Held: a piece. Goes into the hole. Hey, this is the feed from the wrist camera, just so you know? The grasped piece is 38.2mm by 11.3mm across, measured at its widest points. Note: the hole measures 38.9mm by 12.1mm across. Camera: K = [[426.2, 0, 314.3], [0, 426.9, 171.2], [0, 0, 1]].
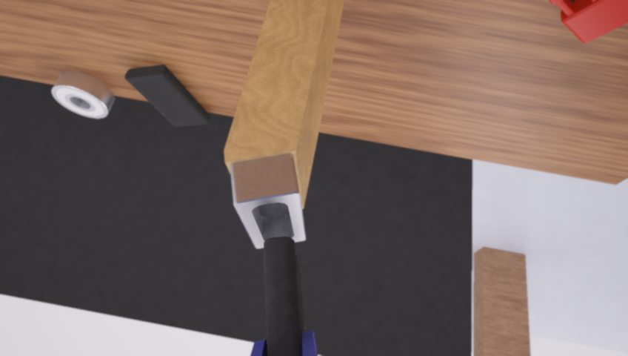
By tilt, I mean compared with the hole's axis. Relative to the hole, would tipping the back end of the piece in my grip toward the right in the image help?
Yes
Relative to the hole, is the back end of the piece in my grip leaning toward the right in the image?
No
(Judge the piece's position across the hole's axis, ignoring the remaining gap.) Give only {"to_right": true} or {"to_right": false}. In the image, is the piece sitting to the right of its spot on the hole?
{"to_right": true}
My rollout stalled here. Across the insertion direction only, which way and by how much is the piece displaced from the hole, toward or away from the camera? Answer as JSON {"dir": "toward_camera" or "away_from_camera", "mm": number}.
{"dir": "away_from_camera", "mm": 18.6}
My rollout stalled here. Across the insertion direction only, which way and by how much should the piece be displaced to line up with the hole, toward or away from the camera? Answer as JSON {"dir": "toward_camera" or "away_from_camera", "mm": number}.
{"dir": "toward_camera", "mm": 18.6}
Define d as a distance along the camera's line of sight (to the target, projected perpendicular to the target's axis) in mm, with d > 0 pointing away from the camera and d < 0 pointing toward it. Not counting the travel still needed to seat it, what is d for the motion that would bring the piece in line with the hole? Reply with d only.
-18.6
